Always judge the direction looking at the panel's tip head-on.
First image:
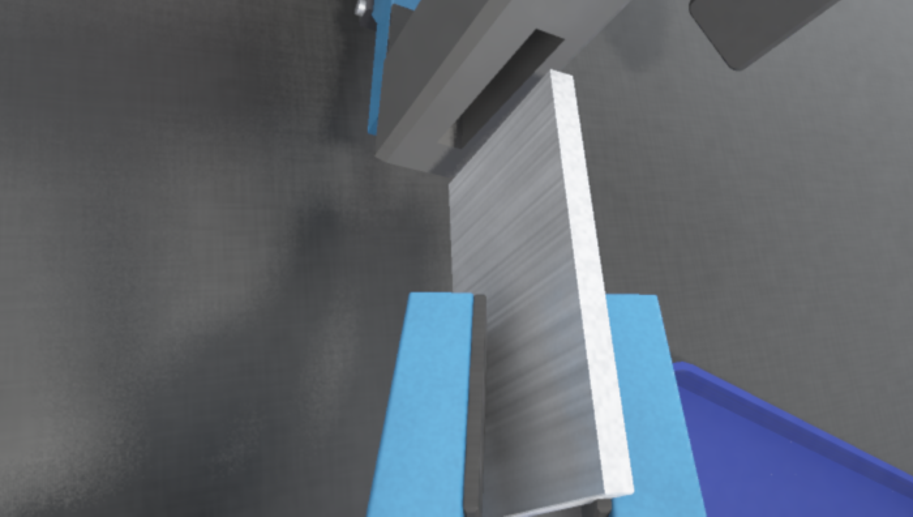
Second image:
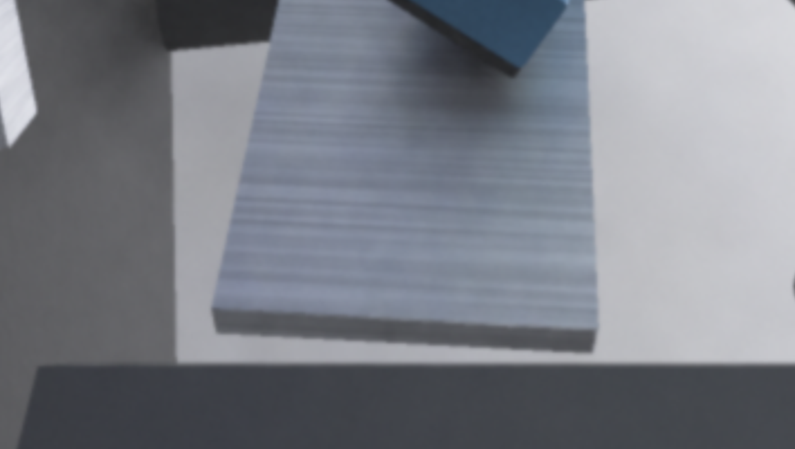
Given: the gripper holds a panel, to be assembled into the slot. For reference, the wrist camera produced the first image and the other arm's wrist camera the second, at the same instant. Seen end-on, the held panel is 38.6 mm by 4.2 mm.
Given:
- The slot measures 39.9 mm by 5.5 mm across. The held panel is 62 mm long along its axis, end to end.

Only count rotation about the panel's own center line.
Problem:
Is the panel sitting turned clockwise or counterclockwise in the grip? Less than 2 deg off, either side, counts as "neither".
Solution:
counterclockwise
